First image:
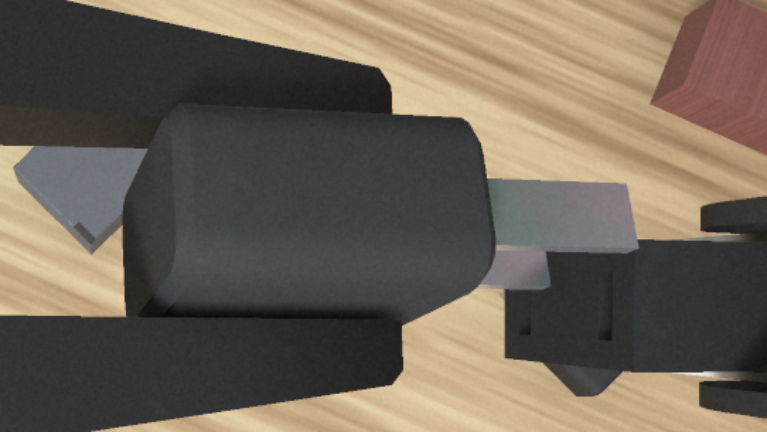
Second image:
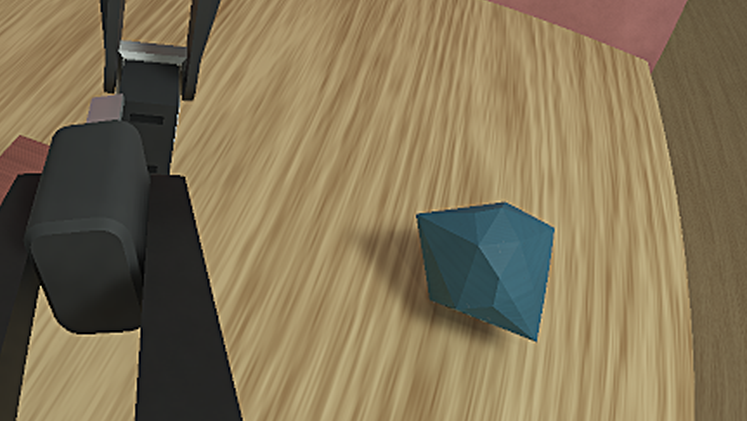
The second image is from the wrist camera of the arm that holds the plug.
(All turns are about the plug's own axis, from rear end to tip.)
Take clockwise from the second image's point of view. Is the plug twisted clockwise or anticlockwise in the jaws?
anticlockwise
